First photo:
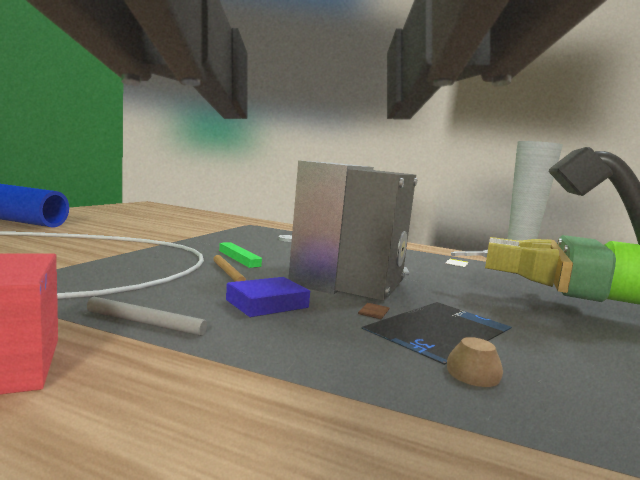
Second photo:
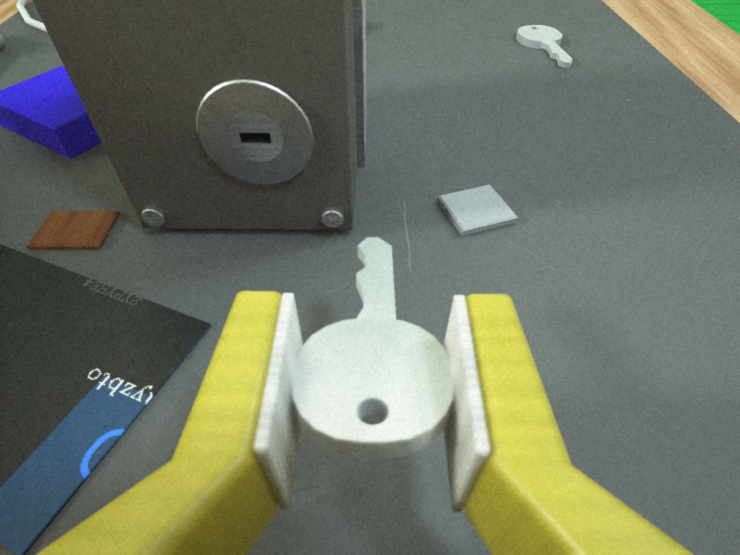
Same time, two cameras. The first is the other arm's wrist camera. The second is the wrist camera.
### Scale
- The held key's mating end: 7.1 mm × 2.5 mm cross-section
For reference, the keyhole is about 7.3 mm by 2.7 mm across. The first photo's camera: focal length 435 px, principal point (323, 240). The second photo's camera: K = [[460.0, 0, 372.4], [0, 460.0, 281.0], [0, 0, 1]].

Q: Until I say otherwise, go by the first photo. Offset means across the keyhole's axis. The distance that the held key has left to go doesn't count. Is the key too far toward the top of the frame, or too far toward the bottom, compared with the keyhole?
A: Too far toward the top
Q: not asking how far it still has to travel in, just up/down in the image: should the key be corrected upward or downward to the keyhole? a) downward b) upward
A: a
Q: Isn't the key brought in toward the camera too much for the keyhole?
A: No
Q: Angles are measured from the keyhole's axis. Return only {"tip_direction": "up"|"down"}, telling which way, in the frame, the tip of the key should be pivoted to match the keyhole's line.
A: {"tip_direction": "up"}
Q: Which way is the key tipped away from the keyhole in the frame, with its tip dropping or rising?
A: dropping
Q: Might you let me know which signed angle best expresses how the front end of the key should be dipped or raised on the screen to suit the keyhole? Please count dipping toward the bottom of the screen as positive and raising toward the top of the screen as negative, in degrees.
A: -10°
